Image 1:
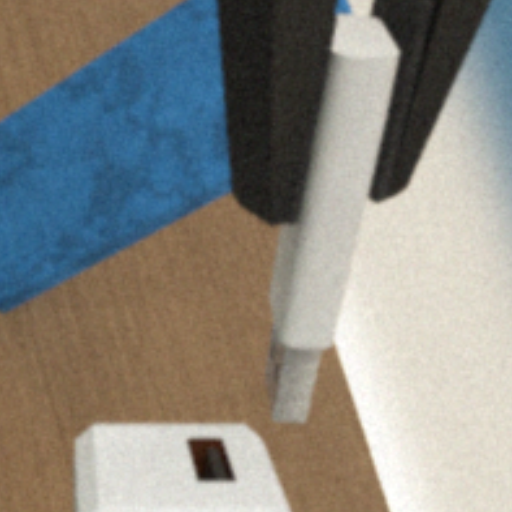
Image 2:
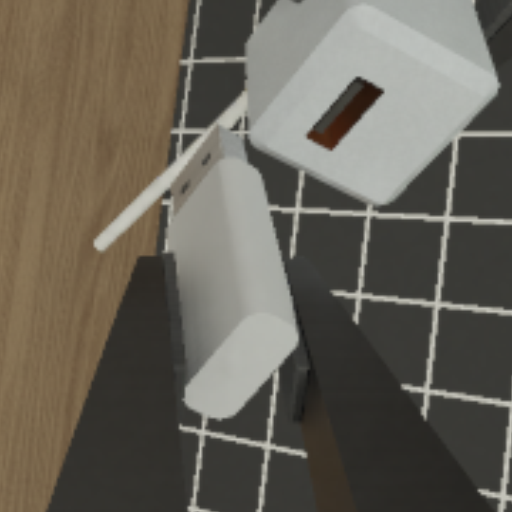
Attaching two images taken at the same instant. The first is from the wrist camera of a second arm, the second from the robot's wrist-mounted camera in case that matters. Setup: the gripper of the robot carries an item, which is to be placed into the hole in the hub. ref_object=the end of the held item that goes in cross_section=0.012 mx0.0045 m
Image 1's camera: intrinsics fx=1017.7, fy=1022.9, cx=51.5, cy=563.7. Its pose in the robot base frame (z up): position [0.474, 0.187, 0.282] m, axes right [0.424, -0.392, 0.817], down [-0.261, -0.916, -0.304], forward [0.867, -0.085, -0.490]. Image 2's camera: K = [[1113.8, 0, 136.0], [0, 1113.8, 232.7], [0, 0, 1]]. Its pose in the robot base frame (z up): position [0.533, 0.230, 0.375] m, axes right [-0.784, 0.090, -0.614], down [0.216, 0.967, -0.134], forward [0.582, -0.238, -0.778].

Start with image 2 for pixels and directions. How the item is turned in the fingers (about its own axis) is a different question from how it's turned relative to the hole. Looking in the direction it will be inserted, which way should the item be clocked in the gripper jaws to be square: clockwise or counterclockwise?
Counterclockwise
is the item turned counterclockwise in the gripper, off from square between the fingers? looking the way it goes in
no
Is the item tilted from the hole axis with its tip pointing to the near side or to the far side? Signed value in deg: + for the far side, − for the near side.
9
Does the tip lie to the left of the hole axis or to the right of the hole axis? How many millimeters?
20 mm left
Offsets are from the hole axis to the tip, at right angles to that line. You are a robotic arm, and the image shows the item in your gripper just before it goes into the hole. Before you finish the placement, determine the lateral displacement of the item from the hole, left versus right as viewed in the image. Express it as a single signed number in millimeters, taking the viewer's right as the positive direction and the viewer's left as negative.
-20 mm
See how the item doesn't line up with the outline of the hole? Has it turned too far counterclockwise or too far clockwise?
clockwise
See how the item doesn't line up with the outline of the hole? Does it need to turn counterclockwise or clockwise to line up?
counterclockwise
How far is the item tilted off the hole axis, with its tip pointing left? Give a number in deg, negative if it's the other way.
6
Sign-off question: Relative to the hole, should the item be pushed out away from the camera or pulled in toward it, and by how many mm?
In toward the camera, 6 mm
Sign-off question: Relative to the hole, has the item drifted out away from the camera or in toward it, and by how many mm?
Out away from the camera, 6 mm
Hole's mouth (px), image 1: (210, 459)
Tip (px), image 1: (284, 398)
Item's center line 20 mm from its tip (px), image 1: (311, 263)
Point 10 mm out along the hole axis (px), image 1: (217, 384)
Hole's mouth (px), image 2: (344, 114)
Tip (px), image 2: (205, 161)
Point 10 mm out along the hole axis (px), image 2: (350, 159)
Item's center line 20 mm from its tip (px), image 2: (218, 236)
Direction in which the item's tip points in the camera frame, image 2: [-0.03, -0.54, 0.84]
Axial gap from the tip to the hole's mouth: 1 mm
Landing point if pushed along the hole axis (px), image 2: (205, 156)
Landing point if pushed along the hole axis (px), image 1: (283, 406)
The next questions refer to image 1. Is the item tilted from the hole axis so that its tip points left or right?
Left
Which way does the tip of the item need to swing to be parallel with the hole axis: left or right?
Right
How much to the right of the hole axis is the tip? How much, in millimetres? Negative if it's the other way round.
9
